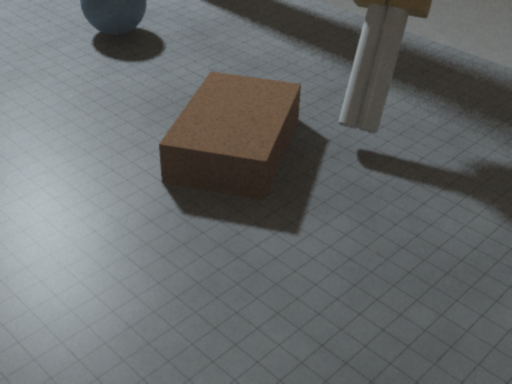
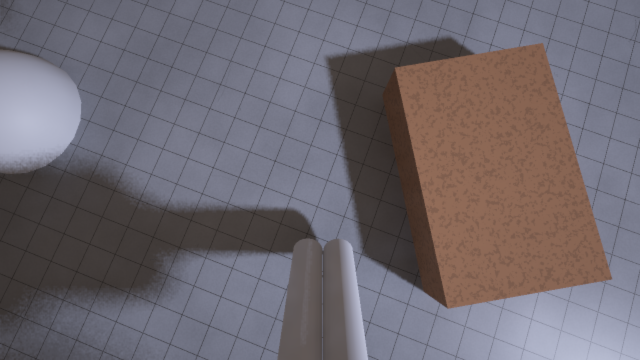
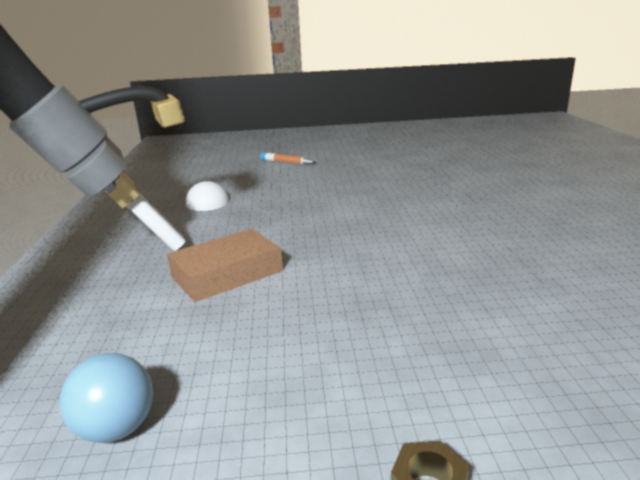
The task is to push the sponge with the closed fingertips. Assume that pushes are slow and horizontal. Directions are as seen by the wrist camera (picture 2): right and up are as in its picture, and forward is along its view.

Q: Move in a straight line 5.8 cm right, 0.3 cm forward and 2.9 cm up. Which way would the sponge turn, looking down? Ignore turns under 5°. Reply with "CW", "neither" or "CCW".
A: neither

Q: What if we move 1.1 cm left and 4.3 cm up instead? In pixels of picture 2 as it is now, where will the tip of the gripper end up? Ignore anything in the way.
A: (298, 156)

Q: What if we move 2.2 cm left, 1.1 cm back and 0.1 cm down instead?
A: (268, 261)

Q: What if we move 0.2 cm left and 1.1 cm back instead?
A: (318, 259)
